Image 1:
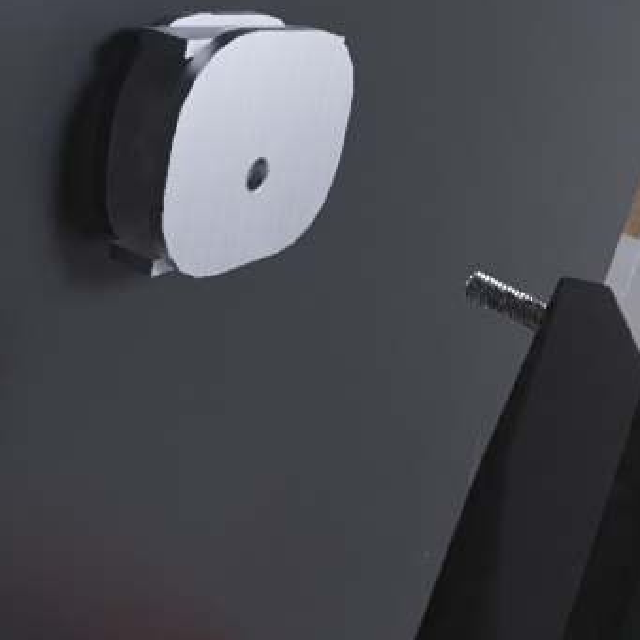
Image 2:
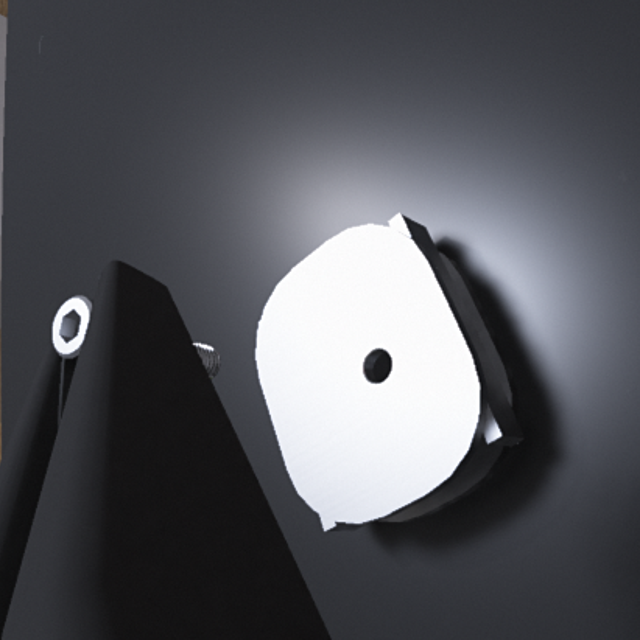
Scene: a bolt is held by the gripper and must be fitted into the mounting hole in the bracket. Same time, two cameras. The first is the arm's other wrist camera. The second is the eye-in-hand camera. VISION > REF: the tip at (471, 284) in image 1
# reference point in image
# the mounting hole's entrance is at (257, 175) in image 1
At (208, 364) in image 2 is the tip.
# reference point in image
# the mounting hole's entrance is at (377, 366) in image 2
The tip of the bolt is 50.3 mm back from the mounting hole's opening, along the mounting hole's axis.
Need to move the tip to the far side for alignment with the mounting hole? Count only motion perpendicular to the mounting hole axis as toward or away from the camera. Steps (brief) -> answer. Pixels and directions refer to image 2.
Image 2: tip at (208, 364), mounting hole at (377, 366)
Image 1: tip at (471, 284), mounting hole at (257, 175)
Let g be the gap along the axis, d the offset away from image 2's camera, and s the offset downward in image 2
s ≈ 5.8 mm
In image 2 it looks 22.8 mm out along the axis: 0.57 g + 0.82 d - 0.03 s = 22.8
In image 1 it looks 38.4 mm out along the axis: 0.85 g + 0.19 d - 0.5 s = 38.4
Solving: g = 50.1 mm, d = -6.8 mm
Final answer: yes

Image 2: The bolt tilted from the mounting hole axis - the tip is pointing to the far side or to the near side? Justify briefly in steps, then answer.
If it were straight, the bolt would be seen about 47° from end-on
It's seen about 43° from end-on
Its back end leans 47 - 43 = 4° to the near side, so its tip points to the far side
Final answer: far side

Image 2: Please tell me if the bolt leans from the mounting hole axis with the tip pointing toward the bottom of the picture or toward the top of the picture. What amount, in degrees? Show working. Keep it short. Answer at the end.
Tip at (208, 364)
20 mm back along its center line: (101, 334)
If it were straight, that would be at (93, 339)
The difference has a component of 6.5 px toward the top of the picture
At about 8.04 px/mm, that's 6.5 / 8.04 = 0.8 mm
Its back end leans asin(0.8 / 20) = 2° that way, so its tip points toward the bottom of the picture
Final answer: 2° down

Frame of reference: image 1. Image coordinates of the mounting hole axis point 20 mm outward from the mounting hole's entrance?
(344, 208)

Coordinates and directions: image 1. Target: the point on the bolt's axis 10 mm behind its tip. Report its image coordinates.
(525, 310)

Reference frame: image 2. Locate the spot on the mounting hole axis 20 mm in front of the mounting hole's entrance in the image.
(313, 350)

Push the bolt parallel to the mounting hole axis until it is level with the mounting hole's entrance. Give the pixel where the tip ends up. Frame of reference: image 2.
(399, 402)

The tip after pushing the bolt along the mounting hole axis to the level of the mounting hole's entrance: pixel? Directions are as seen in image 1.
(228, 190)
